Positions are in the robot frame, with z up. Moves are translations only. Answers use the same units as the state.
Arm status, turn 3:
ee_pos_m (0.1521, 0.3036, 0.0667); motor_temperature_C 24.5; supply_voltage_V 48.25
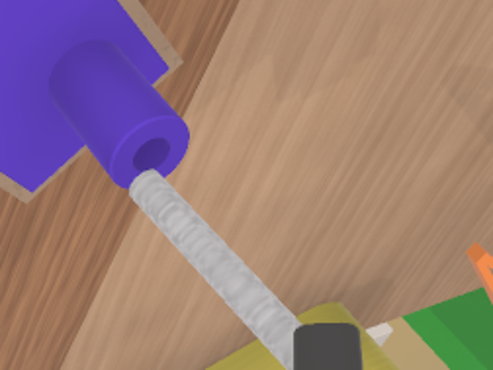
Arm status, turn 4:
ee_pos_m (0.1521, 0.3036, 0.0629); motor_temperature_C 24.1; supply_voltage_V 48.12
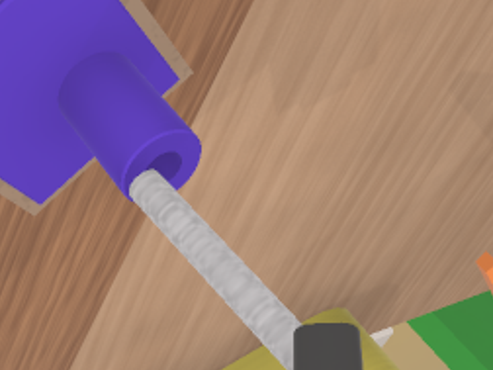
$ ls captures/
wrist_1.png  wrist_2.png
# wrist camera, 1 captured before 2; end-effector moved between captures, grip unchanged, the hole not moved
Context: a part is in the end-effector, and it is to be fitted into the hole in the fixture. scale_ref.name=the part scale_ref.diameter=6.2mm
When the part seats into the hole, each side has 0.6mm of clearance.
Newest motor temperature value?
24.1 C
